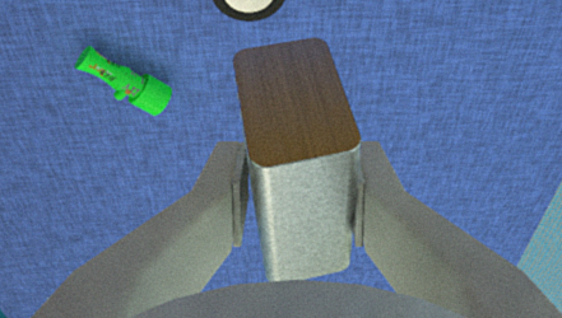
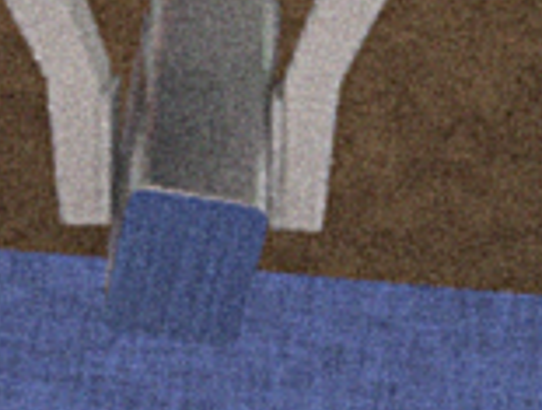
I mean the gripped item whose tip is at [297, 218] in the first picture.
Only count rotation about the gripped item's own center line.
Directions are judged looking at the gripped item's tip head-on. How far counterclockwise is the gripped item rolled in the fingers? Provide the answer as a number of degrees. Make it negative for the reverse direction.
-12
